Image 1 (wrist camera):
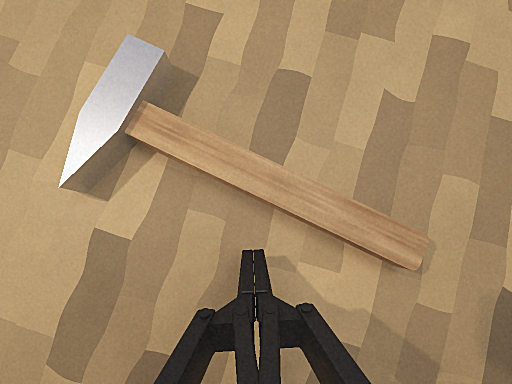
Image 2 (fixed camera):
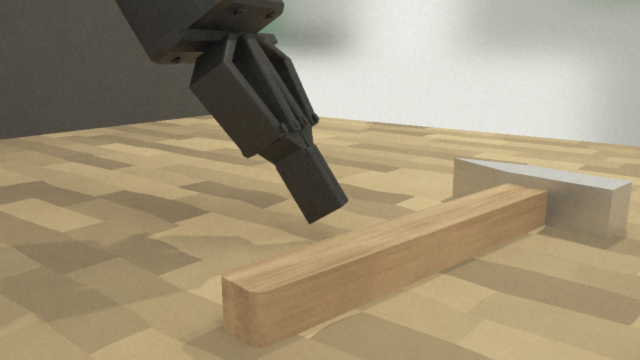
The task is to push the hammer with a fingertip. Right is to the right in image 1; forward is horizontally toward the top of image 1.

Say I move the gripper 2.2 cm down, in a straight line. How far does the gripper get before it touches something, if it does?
About 1.0 cm

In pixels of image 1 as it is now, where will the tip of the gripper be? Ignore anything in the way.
(253, 259)

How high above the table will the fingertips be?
-0.7 cm
